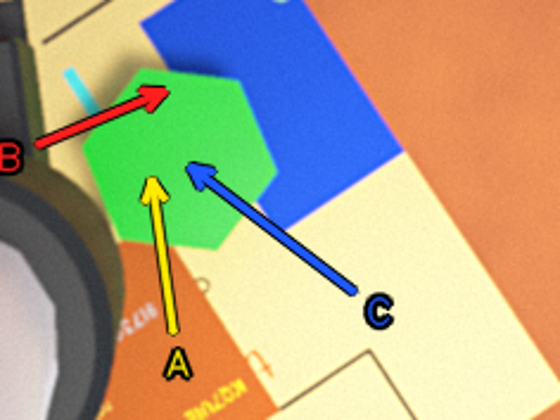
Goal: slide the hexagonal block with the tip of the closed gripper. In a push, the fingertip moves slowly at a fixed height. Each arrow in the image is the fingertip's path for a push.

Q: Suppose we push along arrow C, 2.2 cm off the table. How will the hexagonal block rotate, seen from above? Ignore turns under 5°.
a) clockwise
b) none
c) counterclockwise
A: b

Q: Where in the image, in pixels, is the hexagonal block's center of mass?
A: [178, 158]

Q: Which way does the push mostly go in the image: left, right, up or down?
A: left

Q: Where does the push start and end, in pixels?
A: From [353, 291] to [191, 167]
